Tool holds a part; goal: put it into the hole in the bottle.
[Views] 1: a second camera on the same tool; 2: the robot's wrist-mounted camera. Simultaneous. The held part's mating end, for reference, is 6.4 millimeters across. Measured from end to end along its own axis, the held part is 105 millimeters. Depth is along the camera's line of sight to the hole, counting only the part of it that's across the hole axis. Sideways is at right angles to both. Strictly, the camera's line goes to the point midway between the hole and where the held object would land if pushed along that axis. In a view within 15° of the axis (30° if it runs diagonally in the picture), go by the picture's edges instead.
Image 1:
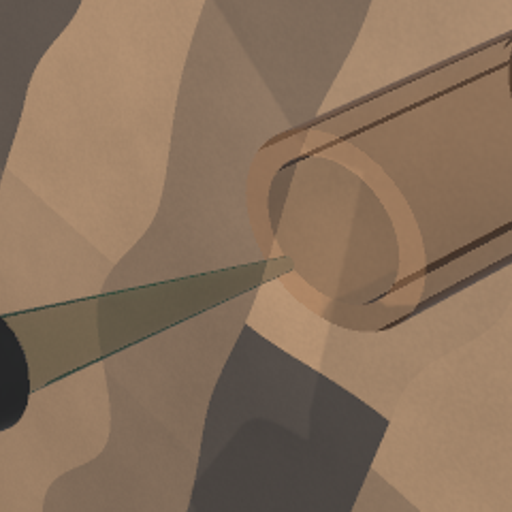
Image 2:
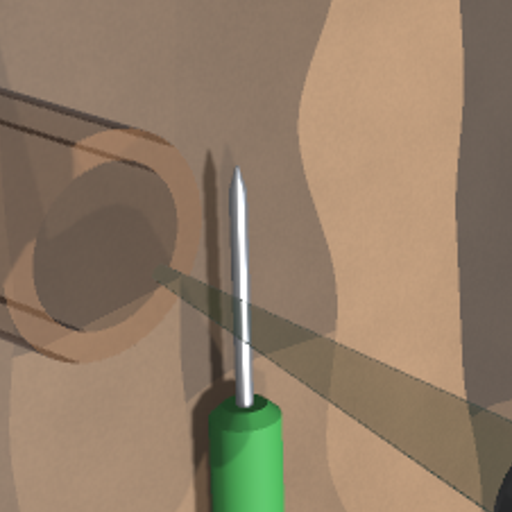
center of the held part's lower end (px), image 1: (287, 263)
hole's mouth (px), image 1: (331, 230)
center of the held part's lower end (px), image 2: (158, 271)
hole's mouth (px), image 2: (108, 246)
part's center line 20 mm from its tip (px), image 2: (362, 387)
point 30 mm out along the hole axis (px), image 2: (411, 350)
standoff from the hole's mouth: 6.6 mm
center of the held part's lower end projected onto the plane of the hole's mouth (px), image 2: (97, 250)
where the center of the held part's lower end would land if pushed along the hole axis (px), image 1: (340, 237)
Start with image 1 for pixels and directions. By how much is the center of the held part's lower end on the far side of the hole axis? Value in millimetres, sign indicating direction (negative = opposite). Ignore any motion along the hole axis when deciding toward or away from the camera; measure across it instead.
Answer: -0.5
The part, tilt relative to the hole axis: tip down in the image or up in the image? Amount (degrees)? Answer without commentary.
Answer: 5° down
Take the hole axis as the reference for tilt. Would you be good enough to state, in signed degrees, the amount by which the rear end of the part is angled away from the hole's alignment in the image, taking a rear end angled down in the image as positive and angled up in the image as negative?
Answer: -5°
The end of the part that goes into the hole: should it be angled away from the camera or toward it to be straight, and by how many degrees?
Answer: Toward the camera, 9°
